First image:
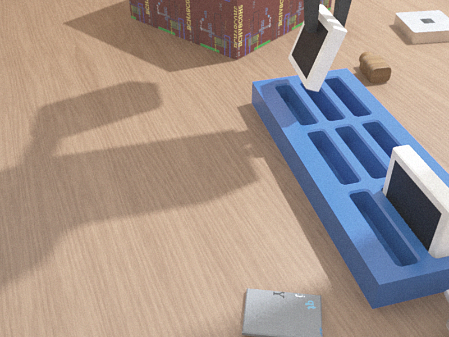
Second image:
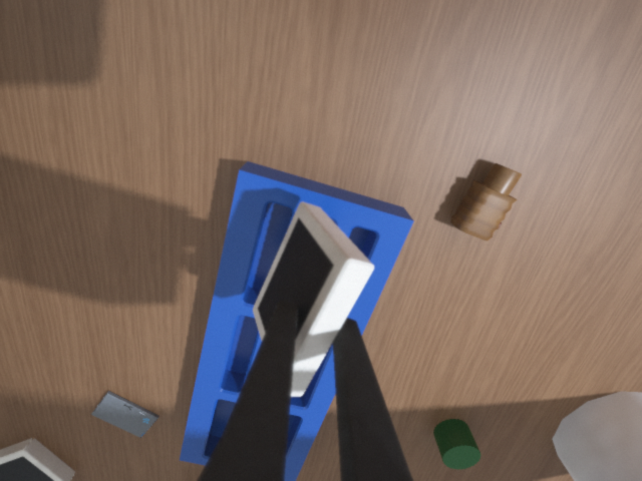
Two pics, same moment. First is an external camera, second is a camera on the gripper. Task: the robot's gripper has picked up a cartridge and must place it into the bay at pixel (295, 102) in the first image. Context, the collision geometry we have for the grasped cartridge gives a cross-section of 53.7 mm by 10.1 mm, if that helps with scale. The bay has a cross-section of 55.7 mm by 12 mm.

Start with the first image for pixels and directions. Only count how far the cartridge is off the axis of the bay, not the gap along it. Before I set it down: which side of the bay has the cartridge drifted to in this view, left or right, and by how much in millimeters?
Right, 3.1 millimeters

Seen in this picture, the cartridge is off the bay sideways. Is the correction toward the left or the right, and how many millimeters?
Toward the left, 3.1 mm

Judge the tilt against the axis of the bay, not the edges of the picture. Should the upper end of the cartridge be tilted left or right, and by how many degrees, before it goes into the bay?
Left, 18 degrees

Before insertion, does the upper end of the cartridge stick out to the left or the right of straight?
right

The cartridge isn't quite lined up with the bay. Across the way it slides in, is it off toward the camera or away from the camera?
away

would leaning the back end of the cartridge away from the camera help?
no
